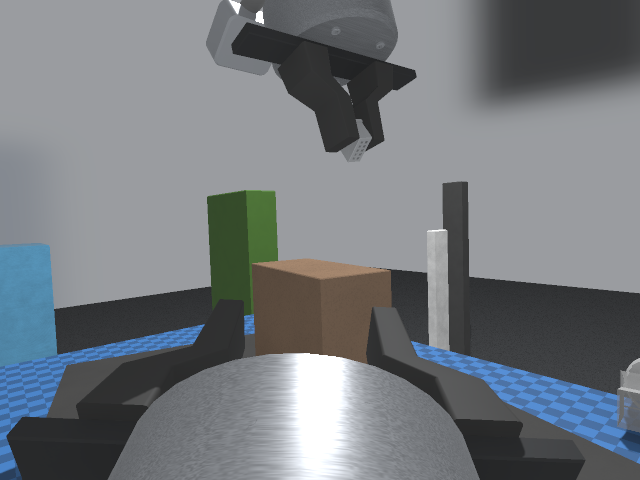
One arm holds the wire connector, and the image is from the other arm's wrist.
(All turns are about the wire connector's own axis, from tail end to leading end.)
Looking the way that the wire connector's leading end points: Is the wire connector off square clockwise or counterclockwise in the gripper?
clockwise
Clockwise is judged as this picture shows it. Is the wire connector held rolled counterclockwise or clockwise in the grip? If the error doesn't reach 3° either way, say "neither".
counterclockwise
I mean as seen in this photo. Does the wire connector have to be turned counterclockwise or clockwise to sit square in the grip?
clockwise
